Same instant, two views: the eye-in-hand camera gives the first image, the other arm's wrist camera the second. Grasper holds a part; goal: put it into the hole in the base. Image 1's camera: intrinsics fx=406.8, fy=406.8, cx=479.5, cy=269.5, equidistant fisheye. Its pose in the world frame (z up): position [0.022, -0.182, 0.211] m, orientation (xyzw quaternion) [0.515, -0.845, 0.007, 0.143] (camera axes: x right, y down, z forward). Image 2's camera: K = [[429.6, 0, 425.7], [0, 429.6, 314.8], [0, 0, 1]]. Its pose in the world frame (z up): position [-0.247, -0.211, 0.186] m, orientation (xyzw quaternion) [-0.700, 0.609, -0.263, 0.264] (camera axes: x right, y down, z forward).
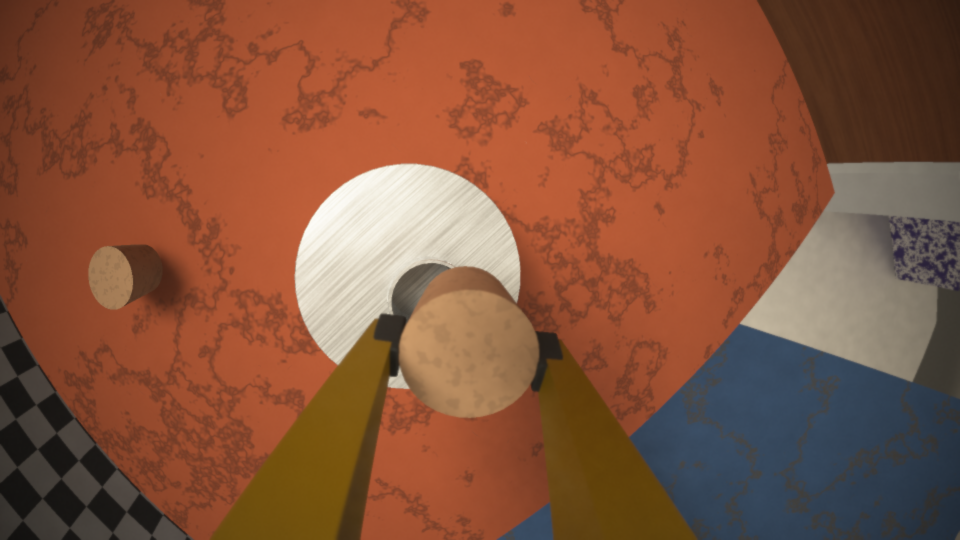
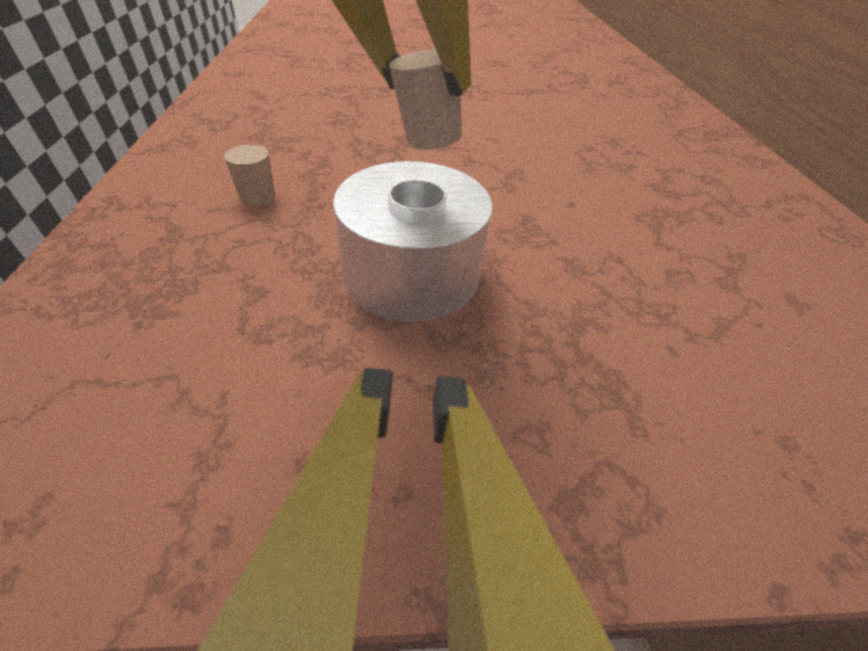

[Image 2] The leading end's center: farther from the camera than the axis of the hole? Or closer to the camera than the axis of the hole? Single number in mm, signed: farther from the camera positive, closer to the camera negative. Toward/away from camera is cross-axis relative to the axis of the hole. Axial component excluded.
0
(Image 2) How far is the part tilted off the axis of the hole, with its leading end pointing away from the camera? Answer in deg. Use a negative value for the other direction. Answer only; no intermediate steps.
-3
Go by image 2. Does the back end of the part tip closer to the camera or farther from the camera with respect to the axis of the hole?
Farther
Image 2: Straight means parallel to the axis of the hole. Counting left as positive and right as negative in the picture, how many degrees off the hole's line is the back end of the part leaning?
11°
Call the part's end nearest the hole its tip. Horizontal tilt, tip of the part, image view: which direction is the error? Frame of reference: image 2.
Right
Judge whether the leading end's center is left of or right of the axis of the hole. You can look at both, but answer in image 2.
Right
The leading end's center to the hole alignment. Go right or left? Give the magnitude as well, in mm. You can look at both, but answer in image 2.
8 mm left
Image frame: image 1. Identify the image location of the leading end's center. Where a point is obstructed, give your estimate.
[465, 310]
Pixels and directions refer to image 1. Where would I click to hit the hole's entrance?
[430, 302]
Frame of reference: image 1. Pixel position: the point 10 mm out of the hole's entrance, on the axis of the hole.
[434, 307]
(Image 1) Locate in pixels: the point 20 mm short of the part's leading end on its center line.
[467, 331]
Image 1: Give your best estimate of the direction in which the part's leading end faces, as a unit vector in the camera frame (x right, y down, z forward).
[-0.06, -0.20, 0.98]
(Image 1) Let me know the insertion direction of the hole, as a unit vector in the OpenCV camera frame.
[-0.25, -0.14, 0.96]
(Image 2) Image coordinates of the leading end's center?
[434, 138]
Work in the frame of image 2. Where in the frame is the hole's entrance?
[417, 193]
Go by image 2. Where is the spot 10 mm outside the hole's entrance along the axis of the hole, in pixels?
[417, 178]
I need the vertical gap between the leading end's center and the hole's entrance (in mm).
34
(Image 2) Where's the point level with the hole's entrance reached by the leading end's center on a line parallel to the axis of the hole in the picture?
[431, 194]
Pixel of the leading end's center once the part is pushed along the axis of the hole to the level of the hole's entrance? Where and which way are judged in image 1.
[447, 291]
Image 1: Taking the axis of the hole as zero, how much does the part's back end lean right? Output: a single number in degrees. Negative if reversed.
-11
